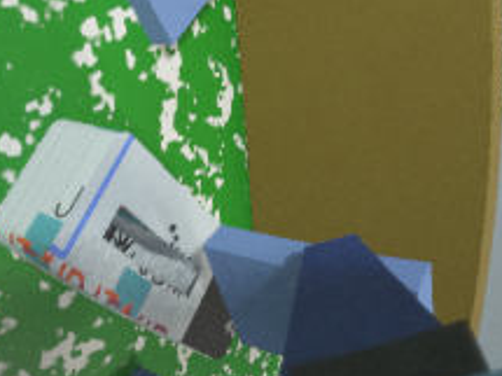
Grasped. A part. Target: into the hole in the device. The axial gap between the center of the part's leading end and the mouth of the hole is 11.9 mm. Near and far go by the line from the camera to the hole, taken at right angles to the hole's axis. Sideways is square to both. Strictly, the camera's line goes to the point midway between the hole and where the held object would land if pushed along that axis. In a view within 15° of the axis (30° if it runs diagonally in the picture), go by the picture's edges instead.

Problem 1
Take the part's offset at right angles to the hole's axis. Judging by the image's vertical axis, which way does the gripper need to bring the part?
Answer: Up

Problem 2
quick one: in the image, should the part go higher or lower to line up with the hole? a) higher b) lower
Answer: a

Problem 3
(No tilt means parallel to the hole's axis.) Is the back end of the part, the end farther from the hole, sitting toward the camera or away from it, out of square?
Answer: Toward the camera

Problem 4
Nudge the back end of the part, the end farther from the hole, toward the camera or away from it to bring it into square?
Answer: Away from it

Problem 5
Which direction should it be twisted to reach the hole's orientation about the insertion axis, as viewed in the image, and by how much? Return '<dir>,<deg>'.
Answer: counterclockwise,24

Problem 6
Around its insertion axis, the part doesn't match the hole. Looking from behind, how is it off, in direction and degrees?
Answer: Clockwise by 24°

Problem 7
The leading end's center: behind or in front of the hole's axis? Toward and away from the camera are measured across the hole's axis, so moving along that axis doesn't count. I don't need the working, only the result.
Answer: behind

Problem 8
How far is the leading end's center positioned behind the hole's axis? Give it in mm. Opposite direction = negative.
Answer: 14
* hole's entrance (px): (158, 255)
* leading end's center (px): (231, 288)
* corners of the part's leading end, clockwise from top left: (220, 224), (255, 323), (240, 343), (201, 245)
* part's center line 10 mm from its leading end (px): (268, 299)
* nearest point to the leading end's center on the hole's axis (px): (201, 270)
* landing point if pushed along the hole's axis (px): (189, 274)
